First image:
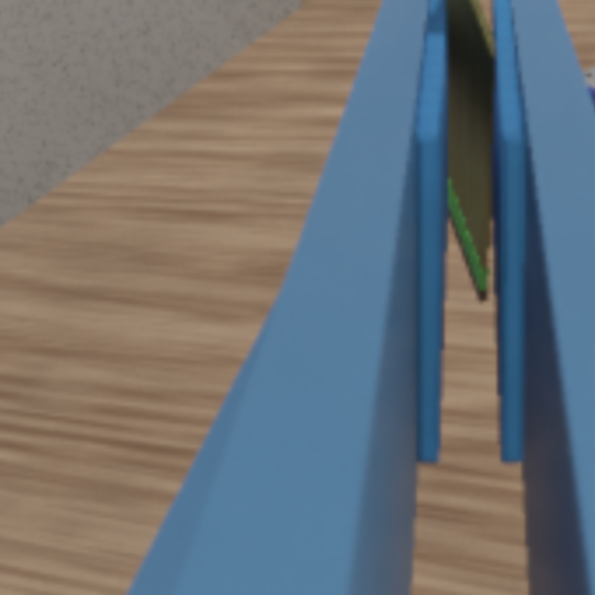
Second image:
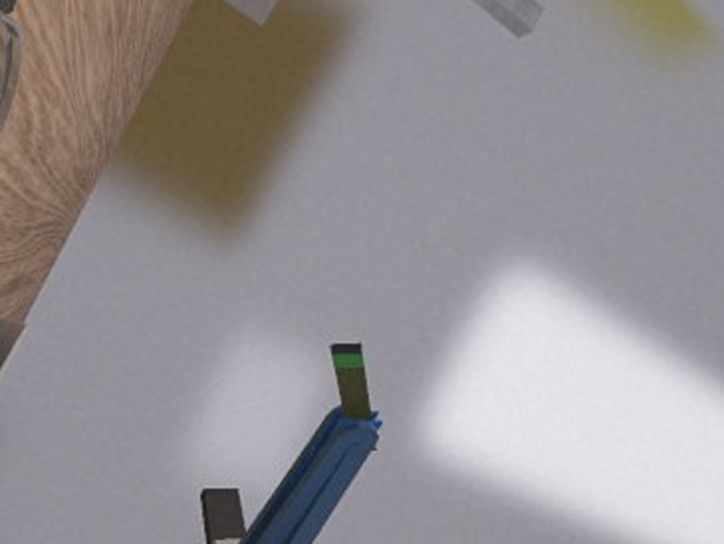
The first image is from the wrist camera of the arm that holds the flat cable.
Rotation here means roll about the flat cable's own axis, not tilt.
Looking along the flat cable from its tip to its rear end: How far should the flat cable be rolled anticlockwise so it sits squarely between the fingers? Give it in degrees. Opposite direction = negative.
+20

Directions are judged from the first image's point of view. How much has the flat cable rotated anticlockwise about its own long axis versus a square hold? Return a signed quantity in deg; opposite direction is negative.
+20
